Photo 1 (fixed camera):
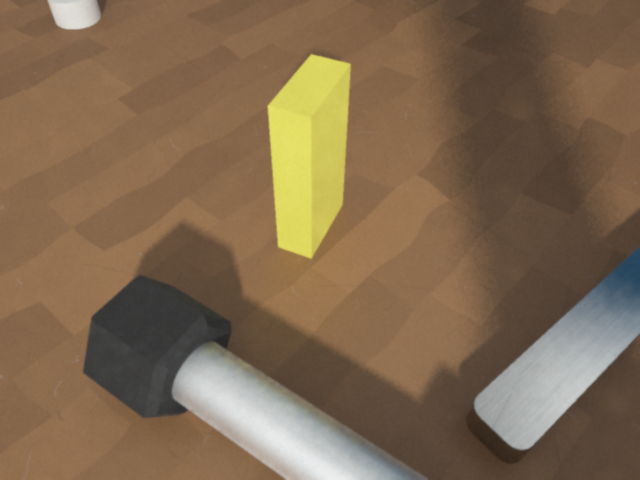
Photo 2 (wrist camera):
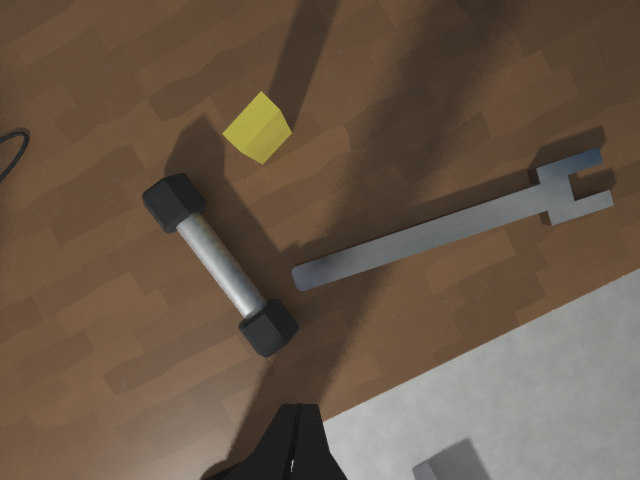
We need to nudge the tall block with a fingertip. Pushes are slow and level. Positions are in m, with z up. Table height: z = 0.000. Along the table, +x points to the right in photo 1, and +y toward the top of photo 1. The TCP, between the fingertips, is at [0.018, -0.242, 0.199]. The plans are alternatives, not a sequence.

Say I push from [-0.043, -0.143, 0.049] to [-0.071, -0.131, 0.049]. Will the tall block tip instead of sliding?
Yes.

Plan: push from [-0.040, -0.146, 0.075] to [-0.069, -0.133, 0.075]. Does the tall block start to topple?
Yes.

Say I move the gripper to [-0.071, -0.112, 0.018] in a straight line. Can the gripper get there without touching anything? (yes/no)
no

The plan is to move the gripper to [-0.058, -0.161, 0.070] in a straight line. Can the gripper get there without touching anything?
Yes

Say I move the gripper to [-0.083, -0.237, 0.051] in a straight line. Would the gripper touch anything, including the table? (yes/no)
no
